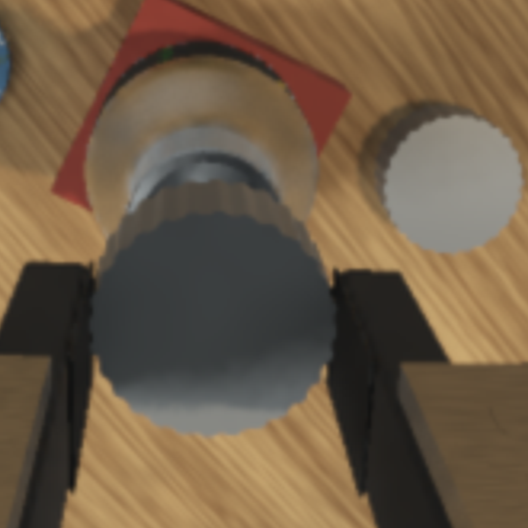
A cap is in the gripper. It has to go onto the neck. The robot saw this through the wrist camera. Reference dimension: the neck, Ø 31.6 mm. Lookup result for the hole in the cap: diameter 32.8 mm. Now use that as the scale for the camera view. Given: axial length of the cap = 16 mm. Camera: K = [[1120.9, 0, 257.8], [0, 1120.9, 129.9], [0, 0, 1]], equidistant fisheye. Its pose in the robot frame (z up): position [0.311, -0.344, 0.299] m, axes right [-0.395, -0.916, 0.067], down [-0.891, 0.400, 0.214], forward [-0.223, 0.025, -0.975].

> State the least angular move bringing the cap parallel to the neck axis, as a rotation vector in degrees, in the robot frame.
[1, 2, 0]
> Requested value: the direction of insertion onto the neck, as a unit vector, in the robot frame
[0.00, 0.00, -1.00]
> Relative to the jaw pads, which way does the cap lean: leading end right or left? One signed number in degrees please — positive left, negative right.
0
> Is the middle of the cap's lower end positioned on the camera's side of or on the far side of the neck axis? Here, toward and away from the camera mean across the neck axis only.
far side
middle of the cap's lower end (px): [210, 288]
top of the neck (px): [205, 226]
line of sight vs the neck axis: 17°
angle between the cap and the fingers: 2°
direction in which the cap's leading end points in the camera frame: [-0.07, -0.25, 0.97]
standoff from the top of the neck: 31.8 mm
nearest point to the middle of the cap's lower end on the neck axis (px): [210, 283]
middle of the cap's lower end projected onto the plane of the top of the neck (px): [205, 231]
